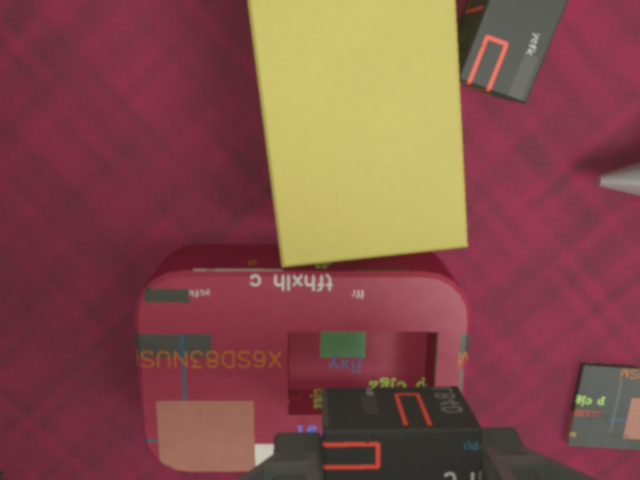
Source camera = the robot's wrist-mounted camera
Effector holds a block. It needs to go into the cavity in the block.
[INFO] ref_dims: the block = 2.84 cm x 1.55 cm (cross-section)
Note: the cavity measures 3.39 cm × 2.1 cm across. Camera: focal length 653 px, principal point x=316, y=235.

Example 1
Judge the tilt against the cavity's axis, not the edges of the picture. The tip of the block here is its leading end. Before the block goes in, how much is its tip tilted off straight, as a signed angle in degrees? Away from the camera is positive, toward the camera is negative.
+7°

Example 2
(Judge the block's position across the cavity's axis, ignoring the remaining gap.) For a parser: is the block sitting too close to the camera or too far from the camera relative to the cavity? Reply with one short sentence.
It is too far from the camera.

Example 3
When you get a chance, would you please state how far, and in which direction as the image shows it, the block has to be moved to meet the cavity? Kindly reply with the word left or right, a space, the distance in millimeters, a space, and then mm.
left 3.7 mm

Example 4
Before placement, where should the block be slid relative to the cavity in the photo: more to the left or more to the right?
It should be slid more to the left.

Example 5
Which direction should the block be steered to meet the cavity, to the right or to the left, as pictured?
It should be steered to the left.
